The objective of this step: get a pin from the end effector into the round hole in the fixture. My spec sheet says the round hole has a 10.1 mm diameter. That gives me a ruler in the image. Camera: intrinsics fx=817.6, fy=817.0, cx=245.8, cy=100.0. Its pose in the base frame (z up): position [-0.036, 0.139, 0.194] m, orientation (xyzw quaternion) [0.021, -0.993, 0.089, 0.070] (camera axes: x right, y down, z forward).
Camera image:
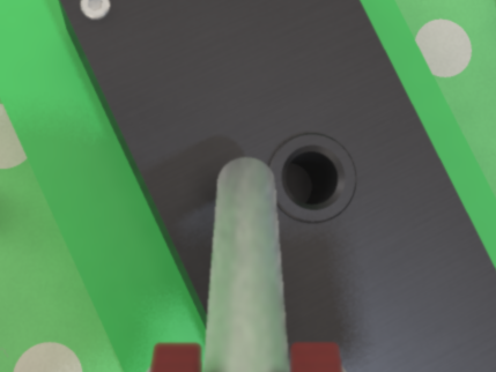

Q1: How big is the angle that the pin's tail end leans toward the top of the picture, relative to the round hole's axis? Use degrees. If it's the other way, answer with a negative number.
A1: -30

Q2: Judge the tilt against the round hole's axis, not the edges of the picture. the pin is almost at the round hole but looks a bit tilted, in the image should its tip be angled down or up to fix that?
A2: its tip should be angled down.

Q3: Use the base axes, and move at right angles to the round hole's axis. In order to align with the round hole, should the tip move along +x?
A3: No

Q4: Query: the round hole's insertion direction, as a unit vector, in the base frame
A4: [0.00, 0.00, -1.00]

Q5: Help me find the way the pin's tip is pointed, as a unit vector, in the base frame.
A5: [-0.11, -0.50, -0.86]

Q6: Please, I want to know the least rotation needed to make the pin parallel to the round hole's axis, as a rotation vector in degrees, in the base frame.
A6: [30, -7, 0]

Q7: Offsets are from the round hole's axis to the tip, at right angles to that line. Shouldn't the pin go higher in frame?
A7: Yes

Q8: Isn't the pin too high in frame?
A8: No

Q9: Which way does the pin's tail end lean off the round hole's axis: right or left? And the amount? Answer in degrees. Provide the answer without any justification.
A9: Left, 7 degrees

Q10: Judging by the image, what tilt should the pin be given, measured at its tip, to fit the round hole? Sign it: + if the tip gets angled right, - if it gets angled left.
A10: -7°
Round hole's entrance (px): (313, 177)
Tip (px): (246, 183)
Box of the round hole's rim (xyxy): [287, 150, 339, 204]
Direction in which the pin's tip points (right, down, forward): [0.00, -0.34, 0.94]
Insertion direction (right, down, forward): [-0.14, 0.17, 0.97]
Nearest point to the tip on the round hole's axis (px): (326, 172)
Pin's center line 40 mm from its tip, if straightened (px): (292, 159)
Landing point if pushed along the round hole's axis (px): (238, 187)
